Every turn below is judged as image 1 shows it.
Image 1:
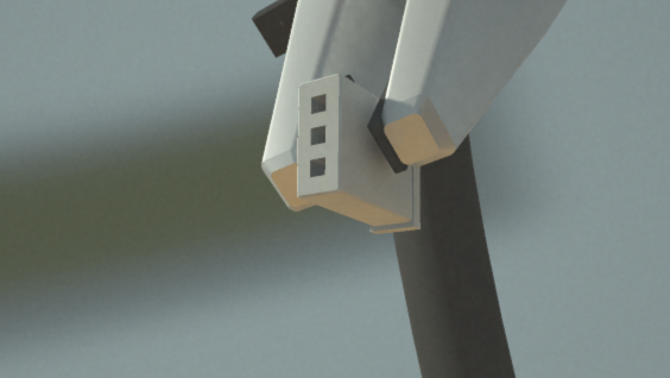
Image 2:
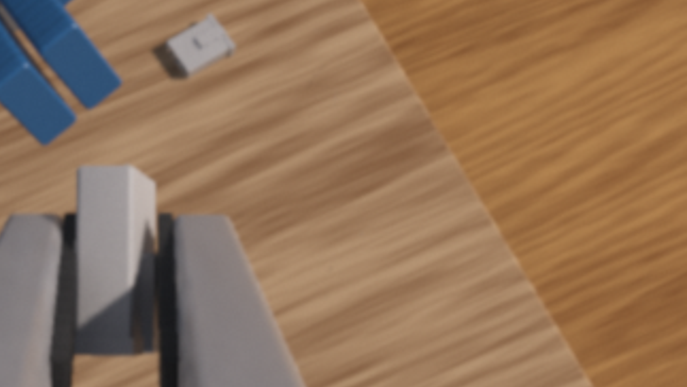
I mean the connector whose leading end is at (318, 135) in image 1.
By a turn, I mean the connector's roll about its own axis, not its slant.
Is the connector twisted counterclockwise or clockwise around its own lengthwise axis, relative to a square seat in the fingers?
Clockwise
